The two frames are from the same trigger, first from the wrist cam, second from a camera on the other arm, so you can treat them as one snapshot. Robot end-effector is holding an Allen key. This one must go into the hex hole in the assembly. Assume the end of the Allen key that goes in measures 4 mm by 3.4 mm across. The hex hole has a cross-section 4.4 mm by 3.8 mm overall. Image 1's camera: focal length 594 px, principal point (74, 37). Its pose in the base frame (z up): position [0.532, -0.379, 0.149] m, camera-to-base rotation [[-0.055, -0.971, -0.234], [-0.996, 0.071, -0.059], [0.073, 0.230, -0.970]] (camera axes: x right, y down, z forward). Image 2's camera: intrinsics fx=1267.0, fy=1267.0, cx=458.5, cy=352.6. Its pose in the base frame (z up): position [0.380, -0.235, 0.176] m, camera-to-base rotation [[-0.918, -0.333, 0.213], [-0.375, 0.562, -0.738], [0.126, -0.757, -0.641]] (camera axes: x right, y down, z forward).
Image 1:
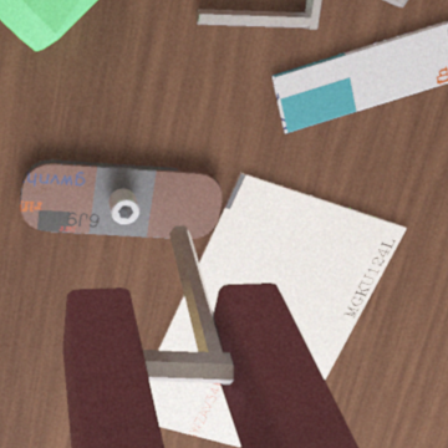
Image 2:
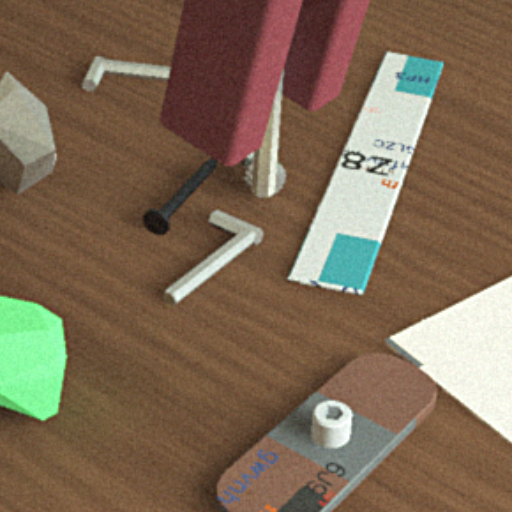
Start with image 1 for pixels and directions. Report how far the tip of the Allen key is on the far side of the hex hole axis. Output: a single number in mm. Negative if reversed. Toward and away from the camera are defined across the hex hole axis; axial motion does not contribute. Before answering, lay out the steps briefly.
Image 1: tip at (179, 233), hex hole at (125, 212)
Image 2: tip at (263, 191), hex hole at (332, 412)
Let g be the gap along the axis, d the offset away from image 1's camera, and s the offset to the right in image 1
s ≈ 9.5 mm
In image 1 it looks 6.5 mm out along the axis: 0.52 g + 0.86 d - 0.05 s = 6.5
In image 2 it looks 37.8 mm out along the axis: 0.73 g - 0.08 d + 0.68 s = 37.8
Solving: g = 41.1 mm, d = -16.7 mm
Final answer: -16.7
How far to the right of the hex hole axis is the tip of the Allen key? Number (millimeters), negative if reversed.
9.5
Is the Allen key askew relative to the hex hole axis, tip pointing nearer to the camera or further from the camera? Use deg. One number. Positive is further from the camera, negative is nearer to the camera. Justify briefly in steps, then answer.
Tip at (179, 233)
30 mm back along its center line: (214, 364)
If it were straight, that would be at (232, 350)
The difference has a component of 7.9 px further from the camera
At about 5.89 px/mm, that's 7.9 / 5.89 = 1.3 mm
Its back end leans asin(1.3 / 30) = 2° that way, so its tip points nearer to the camera
Final answer: -2
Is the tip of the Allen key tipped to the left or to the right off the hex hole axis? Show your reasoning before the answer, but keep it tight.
Tip at (179, 233)
30 mm back along its center line: (214, 364)
If it were straight, that would be at (232, 350)
The difference has a component of 20.8 px to the left
At about 7.13 px/mm, that's 20.8 / 7.13 = 2.9 mm
Its back end leans asin(2.9 / 30) = 6° that way, so its tip points to the right
Final answer: Right
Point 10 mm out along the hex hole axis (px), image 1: (132, 232)
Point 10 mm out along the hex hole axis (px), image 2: (335, 373)
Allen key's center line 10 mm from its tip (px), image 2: (266, 146)
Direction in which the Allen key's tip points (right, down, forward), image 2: [-0.16, 0.68, 0.71]
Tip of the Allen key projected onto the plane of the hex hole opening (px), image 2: (257, 366)
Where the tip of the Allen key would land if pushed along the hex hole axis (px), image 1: (140, 144)
